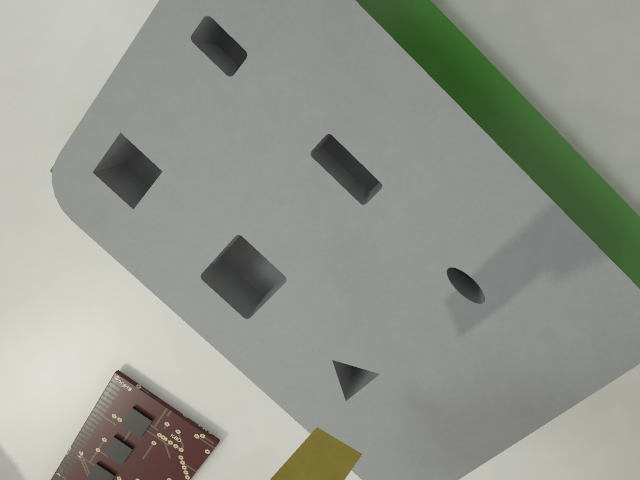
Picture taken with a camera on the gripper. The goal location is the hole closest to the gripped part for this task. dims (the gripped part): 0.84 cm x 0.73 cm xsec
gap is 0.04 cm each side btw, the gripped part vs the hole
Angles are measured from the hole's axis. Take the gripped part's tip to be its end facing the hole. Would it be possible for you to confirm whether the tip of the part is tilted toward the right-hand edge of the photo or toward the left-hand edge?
It is tilted toward the right-hand edge.

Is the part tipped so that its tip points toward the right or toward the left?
Its tip points toward the right.

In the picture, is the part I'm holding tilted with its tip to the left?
No
